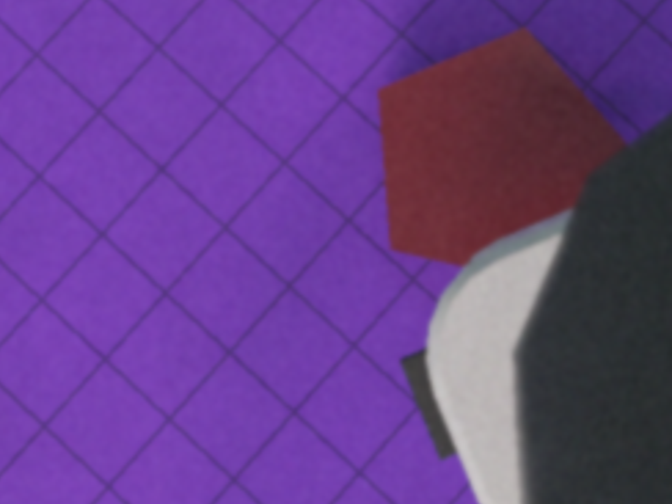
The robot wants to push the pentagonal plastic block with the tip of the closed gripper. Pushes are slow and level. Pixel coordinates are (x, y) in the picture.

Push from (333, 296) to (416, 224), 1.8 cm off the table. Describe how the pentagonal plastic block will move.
It slides along with almost no turn.
